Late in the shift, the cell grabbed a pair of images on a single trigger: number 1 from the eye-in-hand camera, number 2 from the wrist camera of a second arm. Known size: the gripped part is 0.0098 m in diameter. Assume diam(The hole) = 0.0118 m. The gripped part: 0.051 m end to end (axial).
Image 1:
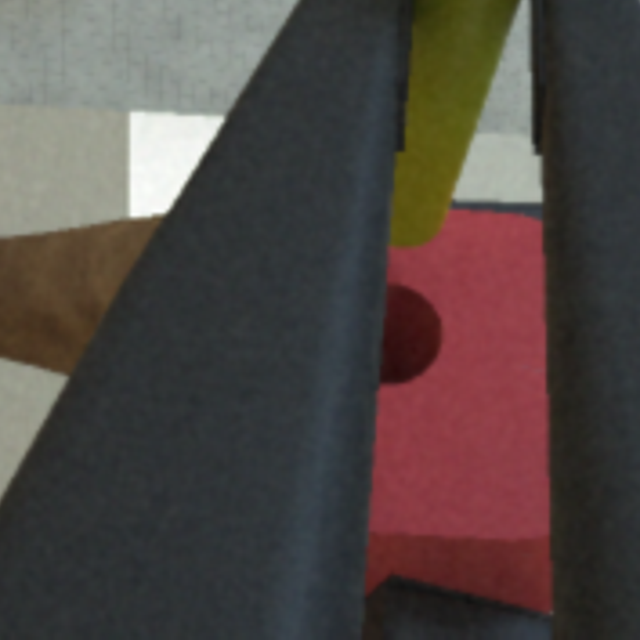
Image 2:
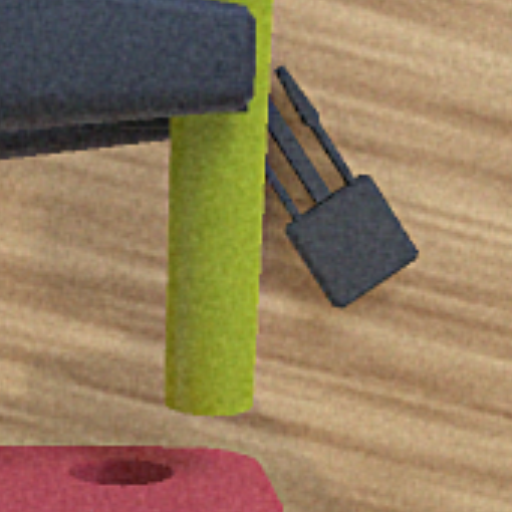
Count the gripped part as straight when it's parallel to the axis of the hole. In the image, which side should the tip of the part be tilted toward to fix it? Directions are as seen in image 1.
Right
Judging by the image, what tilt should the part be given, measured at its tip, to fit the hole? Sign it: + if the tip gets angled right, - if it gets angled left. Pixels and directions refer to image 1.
7°
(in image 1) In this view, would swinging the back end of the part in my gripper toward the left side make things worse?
No
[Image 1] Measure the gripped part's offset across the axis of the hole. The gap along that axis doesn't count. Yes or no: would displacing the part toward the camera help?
Yes
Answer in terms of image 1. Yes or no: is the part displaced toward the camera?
No
